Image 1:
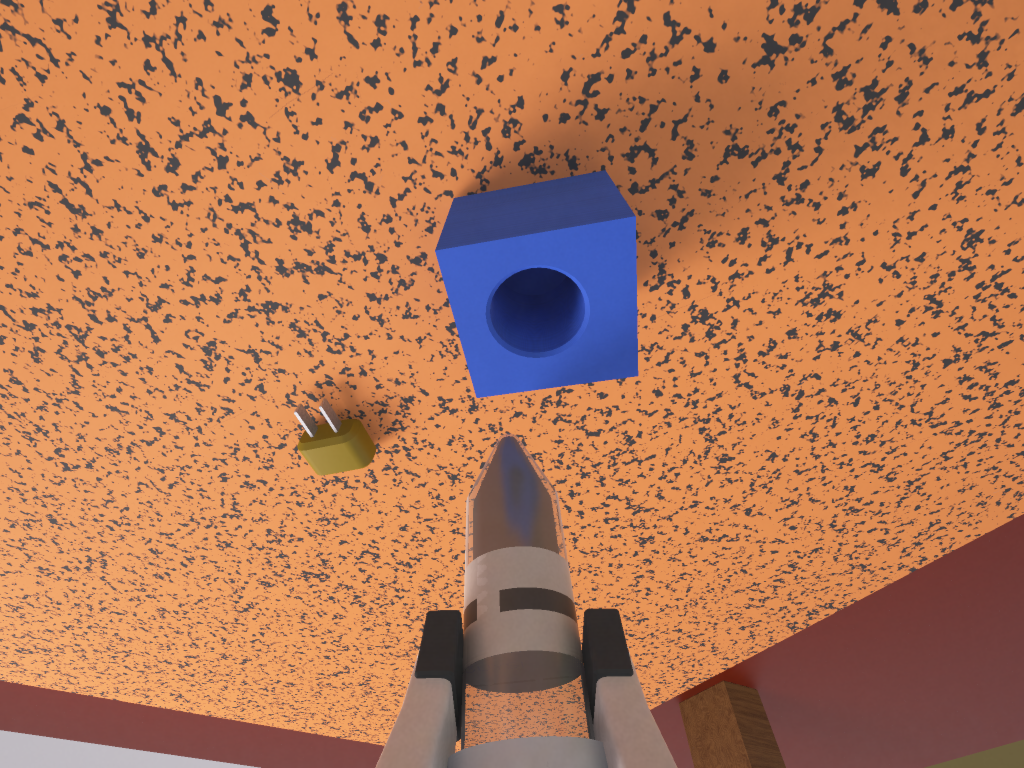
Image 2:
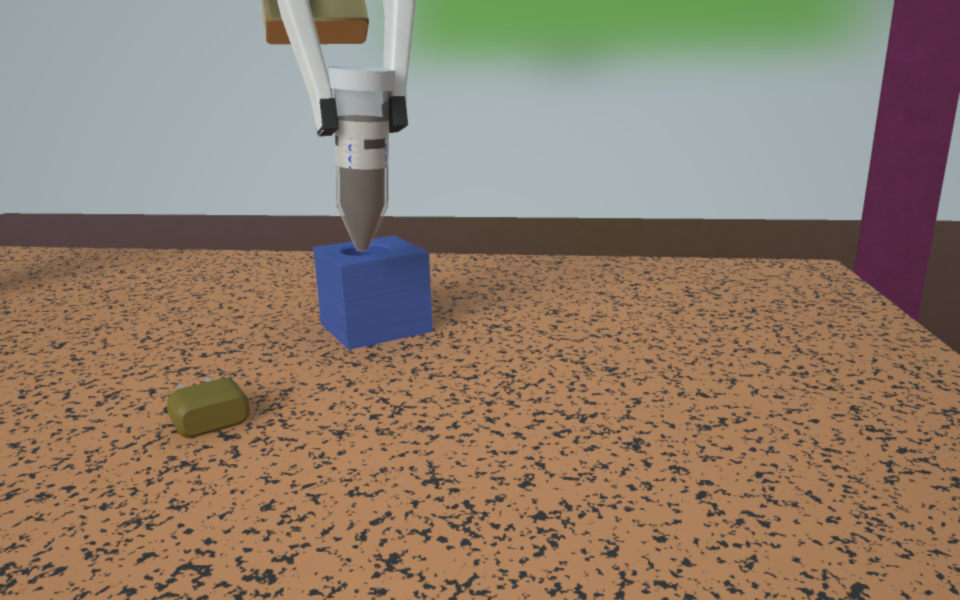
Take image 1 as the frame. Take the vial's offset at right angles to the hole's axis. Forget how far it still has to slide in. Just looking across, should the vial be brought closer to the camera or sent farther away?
closer
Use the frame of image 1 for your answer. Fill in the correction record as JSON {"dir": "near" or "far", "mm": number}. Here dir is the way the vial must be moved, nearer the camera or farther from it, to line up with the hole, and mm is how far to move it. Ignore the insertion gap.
{"dir": "near", "mm": 42}
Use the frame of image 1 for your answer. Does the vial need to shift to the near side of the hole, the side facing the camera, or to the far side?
near
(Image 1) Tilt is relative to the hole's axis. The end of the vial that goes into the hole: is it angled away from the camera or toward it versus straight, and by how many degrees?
Toward the camera, 4.5°
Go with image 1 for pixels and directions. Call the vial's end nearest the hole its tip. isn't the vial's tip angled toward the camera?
yes
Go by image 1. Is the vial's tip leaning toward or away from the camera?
It's leaning toward the camera.
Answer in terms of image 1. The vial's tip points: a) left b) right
a
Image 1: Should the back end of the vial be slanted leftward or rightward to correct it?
It should be slanted leftward.
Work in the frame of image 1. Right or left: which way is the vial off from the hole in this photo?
It's off to the left.
